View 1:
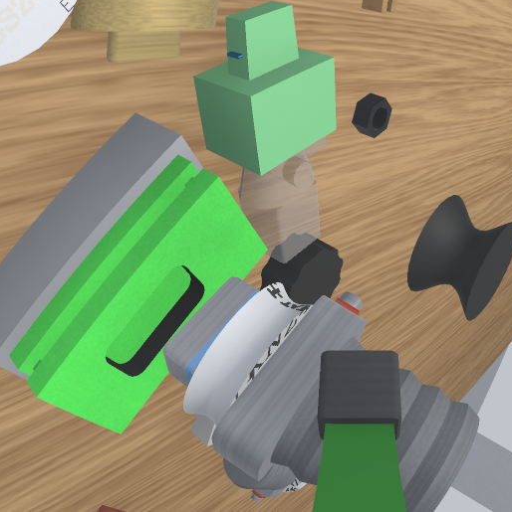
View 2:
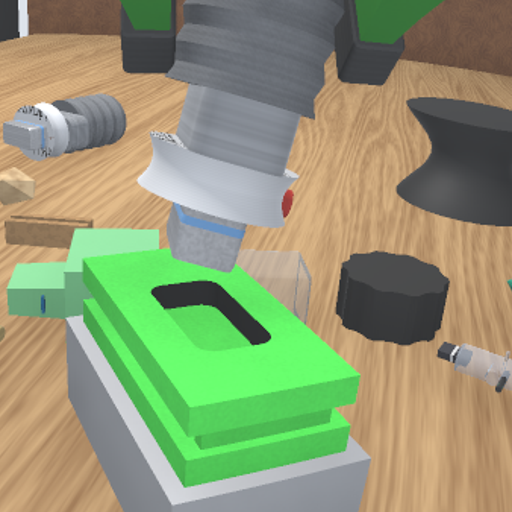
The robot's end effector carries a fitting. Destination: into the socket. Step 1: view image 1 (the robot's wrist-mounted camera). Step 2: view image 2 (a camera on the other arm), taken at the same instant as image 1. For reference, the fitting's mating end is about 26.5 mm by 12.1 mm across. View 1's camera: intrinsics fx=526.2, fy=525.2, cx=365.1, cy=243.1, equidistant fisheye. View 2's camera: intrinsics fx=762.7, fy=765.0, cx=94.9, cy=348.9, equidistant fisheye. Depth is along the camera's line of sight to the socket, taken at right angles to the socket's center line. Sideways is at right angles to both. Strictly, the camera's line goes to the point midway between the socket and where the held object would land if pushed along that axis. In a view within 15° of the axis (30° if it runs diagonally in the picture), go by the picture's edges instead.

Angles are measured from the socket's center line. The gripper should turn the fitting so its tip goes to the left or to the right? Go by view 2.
So the tip goes to the right.
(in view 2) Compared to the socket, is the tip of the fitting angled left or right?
Left.
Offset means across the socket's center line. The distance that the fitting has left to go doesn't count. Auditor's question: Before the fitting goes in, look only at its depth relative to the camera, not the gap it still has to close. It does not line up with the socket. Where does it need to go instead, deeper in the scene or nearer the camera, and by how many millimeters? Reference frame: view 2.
Nearer the camera, 6.2 mm
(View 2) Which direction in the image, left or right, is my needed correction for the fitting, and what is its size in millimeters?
Right, 3.0 mm
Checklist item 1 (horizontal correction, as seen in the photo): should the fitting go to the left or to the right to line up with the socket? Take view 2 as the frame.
Right
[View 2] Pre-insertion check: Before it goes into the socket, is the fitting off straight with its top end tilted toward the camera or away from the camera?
Its top end is tilted 9.9° away from the camera.
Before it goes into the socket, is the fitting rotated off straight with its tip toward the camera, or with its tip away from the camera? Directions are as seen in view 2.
It's rotated with its tip toward the camera.
